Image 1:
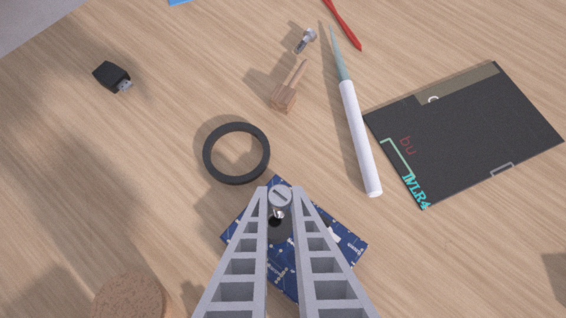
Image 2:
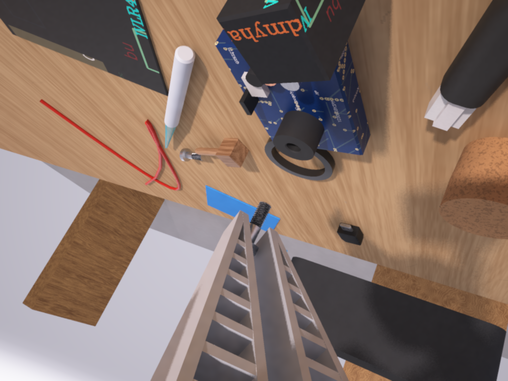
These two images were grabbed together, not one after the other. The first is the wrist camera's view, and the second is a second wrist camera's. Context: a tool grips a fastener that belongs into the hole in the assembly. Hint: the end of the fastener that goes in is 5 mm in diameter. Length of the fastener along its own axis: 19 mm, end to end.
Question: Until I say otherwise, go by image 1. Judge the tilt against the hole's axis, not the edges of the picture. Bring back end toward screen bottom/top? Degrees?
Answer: Toward screen bottom, 3°
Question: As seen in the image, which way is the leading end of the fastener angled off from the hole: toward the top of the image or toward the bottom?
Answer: bottom
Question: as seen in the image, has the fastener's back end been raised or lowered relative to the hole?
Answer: it's been raised.
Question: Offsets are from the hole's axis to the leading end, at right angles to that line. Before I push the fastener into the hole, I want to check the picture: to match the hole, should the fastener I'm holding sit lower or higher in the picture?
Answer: higher
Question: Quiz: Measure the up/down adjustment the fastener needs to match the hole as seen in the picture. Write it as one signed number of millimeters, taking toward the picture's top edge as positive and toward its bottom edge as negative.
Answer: +4.4 mm
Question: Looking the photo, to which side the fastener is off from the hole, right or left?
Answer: Right
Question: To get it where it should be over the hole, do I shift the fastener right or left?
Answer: left
